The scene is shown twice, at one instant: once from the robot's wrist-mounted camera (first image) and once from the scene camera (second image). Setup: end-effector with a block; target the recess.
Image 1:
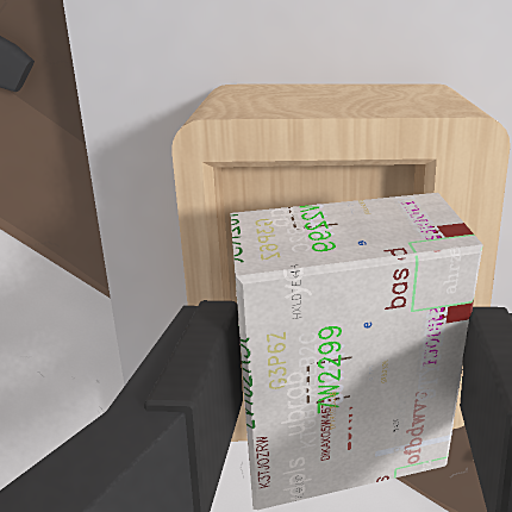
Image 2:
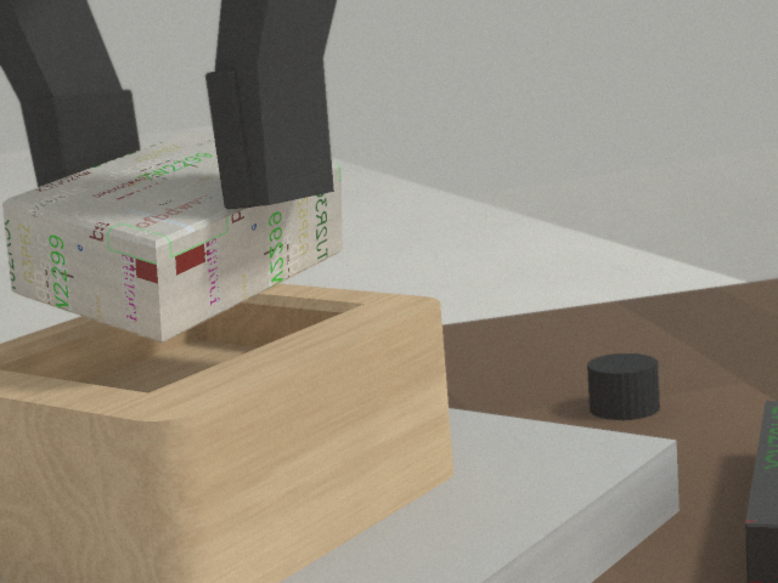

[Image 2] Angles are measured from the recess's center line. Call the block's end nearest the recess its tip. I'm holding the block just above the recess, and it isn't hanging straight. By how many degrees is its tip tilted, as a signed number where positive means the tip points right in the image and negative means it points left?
-3°
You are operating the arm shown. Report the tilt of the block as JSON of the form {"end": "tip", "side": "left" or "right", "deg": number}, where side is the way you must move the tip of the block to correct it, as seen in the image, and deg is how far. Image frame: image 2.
{"end": "tip", "side": "right", "deg": 3}
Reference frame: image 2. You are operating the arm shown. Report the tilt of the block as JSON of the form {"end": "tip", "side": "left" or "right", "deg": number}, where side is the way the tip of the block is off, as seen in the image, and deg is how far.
{"end": "tip", "side": "left", "deg": 3}
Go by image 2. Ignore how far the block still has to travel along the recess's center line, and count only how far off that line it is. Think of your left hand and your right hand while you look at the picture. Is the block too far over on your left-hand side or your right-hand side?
It's too far over on the right-hand side.
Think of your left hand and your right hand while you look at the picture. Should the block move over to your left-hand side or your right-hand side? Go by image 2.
It should move over to the left-hand side.
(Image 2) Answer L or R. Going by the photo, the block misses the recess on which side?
R
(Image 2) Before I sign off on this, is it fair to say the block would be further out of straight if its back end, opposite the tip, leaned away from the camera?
No
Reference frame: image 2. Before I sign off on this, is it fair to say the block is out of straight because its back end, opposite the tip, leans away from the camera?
No
